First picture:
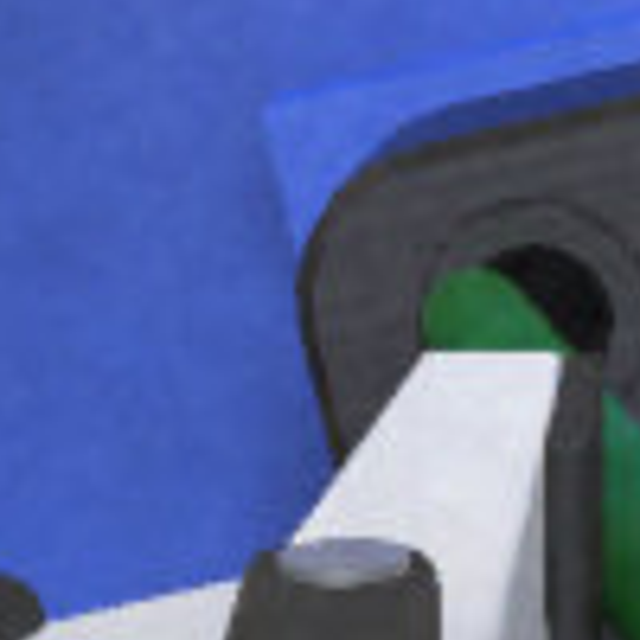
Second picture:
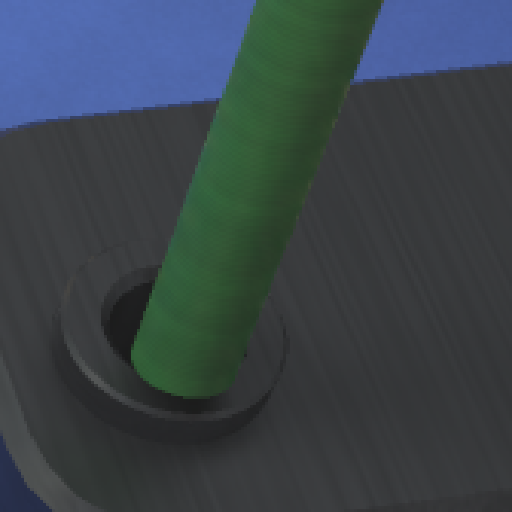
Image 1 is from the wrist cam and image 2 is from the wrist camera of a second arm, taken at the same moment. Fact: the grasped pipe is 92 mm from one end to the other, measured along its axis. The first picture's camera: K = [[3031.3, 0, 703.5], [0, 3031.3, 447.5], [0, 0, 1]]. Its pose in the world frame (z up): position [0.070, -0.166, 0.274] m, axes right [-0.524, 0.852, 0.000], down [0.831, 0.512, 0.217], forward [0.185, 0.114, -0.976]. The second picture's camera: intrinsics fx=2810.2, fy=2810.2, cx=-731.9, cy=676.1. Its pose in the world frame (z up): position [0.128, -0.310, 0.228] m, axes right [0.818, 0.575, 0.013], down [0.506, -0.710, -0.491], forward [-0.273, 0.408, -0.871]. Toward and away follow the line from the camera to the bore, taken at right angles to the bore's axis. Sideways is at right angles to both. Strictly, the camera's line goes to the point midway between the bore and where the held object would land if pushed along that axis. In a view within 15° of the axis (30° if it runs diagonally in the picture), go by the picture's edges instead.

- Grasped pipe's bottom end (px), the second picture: (183, 363)
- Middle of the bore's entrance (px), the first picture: (535, 321)
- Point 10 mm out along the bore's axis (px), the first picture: (527, 346)
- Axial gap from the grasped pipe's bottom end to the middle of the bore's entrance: 1.0 mm
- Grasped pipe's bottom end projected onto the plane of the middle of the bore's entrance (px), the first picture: (476, 320)
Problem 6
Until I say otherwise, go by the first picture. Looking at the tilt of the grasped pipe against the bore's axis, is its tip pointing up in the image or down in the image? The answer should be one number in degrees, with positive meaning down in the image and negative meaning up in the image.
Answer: -1
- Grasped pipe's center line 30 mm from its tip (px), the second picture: (301, 48)
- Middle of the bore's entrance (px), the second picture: (175, 325)
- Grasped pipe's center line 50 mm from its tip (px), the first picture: (592, 475)
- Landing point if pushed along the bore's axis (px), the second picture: (179, 370)
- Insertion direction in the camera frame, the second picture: [-0.01, 0.49, 0.87]
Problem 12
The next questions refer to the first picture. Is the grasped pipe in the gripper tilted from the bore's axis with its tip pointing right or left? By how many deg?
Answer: Left, 12 degrees
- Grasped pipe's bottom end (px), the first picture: (475, 322)
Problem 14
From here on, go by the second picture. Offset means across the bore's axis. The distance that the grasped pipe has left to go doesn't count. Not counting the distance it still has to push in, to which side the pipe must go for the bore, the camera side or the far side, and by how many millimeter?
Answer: To the far side, 4.1 mm.
